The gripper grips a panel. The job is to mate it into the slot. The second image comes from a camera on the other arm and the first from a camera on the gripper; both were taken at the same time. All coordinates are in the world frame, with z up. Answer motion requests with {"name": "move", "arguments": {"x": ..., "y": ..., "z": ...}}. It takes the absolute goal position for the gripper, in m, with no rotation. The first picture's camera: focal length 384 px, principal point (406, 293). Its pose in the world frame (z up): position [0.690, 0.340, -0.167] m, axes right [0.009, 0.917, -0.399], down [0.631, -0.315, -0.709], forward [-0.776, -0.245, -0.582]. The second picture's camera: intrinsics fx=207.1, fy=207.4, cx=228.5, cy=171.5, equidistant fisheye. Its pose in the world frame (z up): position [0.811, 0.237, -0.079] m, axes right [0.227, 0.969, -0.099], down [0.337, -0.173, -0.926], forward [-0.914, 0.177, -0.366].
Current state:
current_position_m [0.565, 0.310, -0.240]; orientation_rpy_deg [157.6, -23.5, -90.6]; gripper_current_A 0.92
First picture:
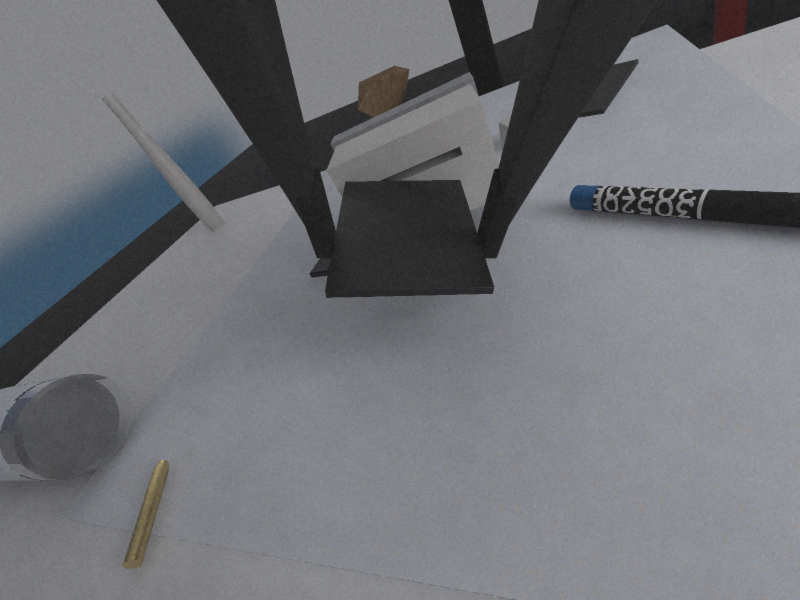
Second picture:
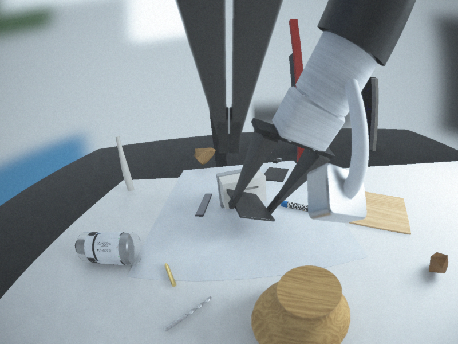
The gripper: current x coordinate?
0.565

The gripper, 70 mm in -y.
{"name": "move", "arguments": {"x": 0.565, "y": 0.240, "z": -0.240}}
